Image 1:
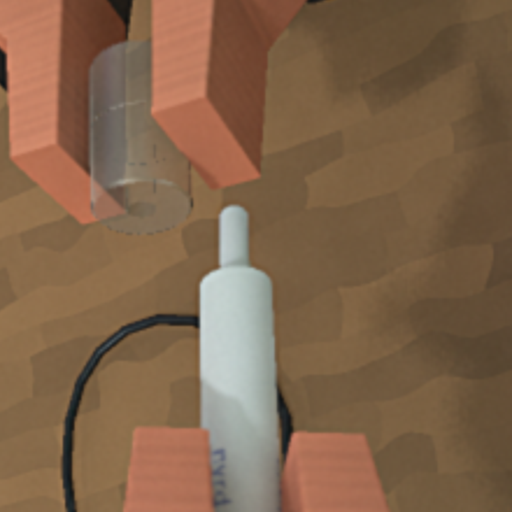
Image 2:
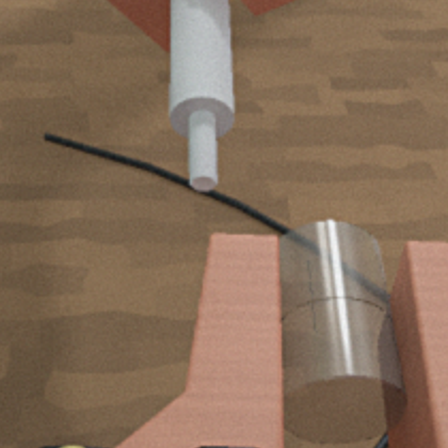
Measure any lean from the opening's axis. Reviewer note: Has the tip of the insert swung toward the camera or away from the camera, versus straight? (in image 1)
The tip has swung 7° away from the camera.

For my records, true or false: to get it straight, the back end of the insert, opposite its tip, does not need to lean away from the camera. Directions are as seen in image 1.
False

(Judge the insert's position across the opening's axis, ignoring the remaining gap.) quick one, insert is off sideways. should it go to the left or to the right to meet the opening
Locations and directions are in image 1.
to the left

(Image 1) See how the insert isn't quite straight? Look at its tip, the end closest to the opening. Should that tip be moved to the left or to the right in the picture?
Left

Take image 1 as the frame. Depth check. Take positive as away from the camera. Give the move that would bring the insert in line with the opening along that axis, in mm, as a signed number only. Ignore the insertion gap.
+11.3

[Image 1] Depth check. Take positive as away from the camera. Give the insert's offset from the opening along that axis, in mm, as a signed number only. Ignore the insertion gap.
-11.3
